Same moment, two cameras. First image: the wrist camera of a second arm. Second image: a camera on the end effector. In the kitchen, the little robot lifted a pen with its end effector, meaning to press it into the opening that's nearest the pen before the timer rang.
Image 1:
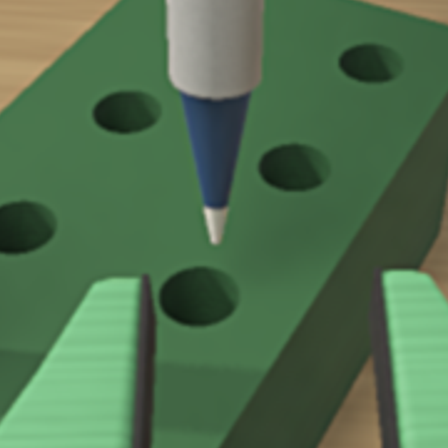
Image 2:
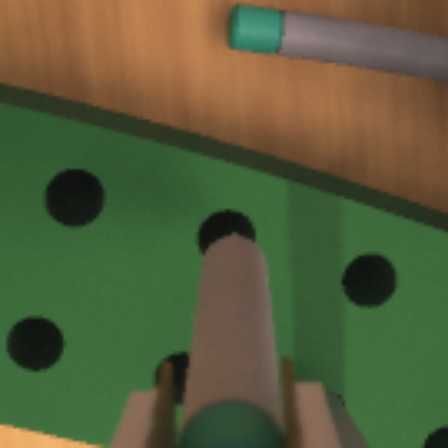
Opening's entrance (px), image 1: (199, 296)
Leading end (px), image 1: (216, 241)
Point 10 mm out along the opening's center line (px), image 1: (195, 246)
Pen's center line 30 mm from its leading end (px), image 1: (215, 32)
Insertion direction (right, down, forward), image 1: [-0.01, 0.64, 0.77]
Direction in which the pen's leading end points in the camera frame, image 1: [-0.03, 0.74, 0.67]
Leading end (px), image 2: (234, 236)
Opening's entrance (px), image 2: (227, 238)
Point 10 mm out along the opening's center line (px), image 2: (234, 249)
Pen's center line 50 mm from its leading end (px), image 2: (233, 308)
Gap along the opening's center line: 11.3 mm
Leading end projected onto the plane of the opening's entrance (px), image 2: (226, 224)
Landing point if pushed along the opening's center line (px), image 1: (219, 297)
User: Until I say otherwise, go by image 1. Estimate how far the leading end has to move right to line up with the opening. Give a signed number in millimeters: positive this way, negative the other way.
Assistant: -2.8
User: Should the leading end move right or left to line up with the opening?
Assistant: Left
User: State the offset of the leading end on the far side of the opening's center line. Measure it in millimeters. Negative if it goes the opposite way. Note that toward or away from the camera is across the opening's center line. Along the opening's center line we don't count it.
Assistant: -0.6
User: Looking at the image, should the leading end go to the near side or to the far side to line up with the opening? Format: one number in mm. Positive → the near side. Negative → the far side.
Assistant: -0.6
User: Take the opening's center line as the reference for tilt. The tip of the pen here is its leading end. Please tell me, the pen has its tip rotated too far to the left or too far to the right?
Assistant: Too far to the left.
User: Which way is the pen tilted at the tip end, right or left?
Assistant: Left
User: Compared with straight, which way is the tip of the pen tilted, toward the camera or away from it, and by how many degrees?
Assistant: Toward the camera, 8°
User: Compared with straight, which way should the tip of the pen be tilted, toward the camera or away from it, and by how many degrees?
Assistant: Away from the camera, 8°
